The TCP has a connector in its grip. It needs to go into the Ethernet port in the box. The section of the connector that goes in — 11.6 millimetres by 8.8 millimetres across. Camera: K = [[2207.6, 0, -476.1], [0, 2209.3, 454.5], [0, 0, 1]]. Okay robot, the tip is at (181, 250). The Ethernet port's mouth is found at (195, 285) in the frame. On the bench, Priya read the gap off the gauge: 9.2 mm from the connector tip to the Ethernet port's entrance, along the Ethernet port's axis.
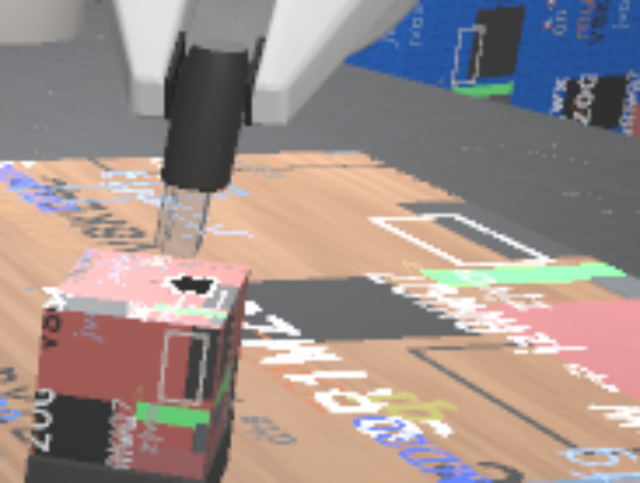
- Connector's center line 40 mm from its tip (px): (217, 62)
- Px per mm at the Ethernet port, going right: 4.9
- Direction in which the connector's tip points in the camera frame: [-0.06, 0.92, 0.39]
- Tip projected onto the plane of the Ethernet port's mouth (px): (176, 292)
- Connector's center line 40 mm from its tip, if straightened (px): (203, 60)
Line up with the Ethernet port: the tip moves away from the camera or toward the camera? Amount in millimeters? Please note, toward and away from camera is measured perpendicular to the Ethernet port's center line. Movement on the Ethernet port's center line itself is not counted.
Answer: Can't tell exactly from this view: somewhere between 4.0 mm away and 15.0 mm away. A closer look or another angle would help.
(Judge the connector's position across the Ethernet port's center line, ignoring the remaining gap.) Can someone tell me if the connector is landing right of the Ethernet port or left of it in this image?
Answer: It's landing left of it.
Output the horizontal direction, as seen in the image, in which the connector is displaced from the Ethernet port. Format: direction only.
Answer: left
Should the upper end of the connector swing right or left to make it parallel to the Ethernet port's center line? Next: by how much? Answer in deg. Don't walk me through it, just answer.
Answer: Left, 4°
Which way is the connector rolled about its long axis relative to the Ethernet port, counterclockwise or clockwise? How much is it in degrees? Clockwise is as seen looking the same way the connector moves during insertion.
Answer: Can't tell exactly from this view: probably between 23° clockwise and 5° counterclockwise. I'd look again from closer, or from another side.
